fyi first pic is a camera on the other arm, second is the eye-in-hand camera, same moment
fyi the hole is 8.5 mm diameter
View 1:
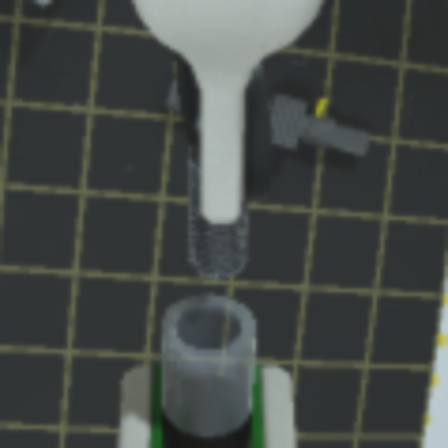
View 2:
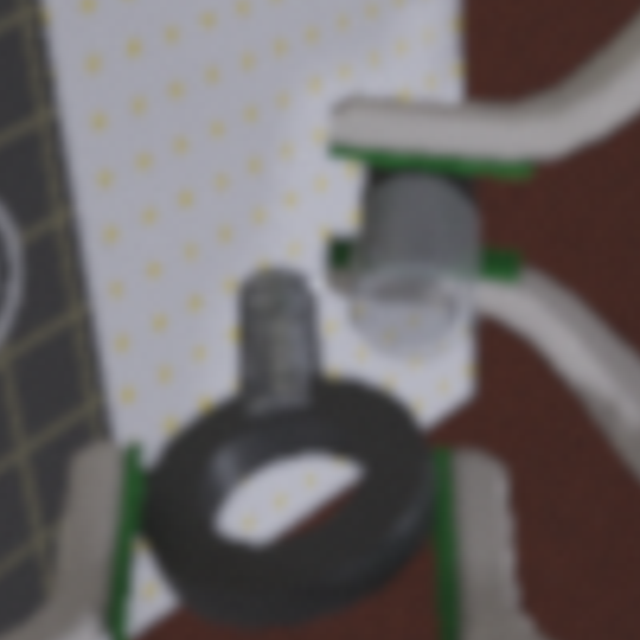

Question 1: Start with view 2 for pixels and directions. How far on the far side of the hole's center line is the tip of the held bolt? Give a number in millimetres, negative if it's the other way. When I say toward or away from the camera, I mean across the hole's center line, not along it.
-0.7

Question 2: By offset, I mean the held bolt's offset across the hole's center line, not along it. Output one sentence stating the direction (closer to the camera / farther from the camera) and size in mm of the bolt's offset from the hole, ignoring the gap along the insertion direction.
The bolt is 0.7 mm closer to the camera.

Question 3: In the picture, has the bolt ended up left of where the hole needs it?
Yes

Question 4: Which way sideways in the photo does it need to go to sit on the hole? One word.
right

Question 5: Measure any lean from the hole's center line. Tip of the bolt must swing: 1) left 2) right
2

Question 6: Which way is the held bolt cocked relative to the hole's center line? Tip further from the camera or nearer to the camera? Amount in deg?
0.4 degrees nearer
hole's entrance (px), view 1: (208, 326)
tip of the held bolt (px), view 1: (218, 258)
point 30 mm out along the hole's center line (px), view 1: (212, 126)
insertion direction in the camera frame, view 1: [-0.01, 0.78, 0.63]
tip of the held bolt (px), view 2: (277, 296)
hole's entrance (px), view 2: (412, 312)
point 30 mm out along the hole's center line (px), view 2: (399, 536)
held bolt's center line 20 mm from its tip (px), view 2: (285, 440)
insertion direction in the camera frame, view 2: [0.10, -0.56, 0.82]
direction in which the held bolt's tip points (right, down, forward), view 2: [-0.02, -0.58, 0.82]
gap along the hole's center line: 0.6 mm
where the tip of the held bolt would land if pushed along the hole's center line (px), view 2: (277, 292)
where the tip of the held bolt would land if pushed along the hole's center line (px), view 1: (218, 261)

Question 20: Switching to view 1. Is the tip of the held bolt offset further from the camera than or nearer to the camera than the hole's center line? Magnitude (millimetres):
12.8 mm further

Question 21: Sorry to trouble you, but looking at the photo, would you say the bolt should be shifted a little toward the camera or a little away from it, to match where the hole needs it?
toward
